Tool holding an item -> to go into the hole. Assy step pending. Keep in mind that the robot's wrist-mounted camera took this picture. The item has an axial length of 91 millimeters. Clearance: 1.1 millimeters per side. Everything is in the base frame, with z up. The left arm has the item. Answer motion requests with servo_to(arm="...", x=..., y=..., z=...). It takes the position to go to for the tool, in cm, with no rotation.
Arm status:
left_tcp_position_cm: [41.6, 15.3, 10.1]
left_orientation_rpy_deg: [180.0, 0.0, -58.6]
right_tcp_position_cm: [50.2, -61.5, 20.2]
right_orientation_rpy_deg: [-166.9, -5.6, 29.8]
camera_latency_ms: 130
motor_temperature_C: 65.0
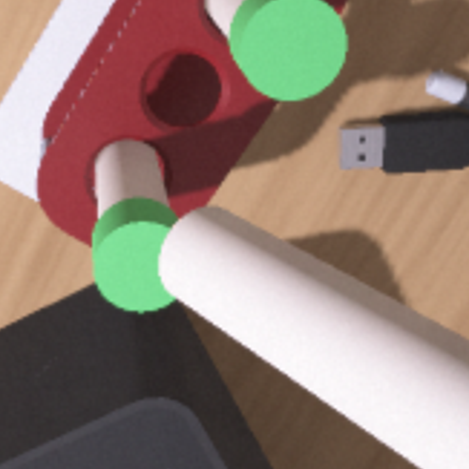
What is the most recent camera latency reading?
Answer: 130 ms
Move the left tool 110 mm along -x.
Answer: servo_to(arm="left", x=30.6, y=15.3, z=10.1)
